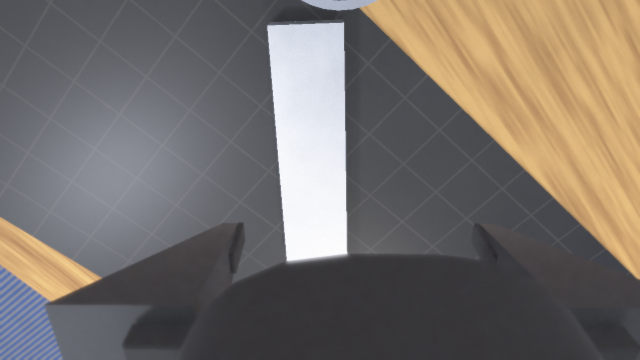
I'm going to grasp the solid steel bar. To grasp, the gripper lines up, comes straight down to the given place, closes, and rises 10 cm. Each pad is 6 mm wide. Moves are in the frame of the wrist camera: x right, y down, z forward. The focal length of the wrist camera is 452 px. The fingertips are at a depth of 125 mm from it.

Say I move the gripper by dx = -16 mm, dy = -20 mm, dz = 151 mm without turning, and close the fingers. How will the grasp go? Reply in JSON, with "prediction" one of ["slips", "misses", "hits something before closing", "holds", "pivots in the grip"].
{"prediction": "misses"}
